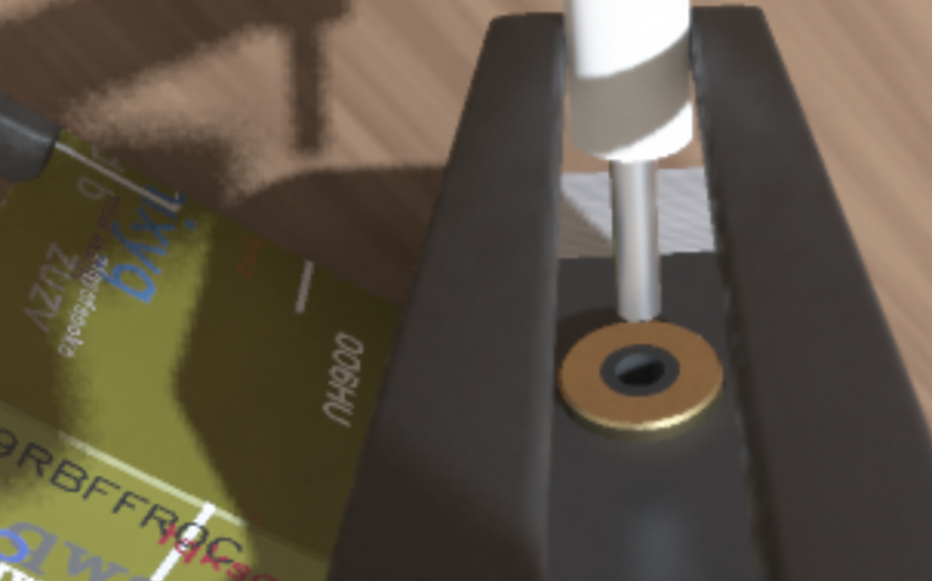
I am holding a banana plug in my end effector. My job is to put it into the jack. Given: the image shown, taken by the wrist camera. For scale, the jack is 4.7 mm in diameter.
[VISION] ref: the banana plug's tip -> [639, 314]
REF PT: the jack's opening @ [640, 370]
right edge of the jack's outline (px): [664, 368]
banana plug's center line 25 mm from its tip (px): [628, 58]
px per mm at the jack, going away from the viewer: 6.9
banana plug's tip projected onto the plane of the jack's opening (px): [644, 397]
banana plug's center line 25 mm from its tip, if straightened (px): [625, 77]
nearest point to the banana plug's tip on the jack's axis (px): [635, 288]

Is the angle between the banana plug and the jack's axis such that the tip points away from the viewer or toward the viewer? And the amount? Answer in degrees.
toward, 8 degrees

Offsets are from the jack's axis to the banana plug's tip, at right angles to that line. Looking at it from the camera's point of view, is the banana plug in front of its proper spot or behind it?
front

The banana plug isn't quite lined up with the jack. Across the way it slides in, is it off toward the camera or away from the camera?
toward
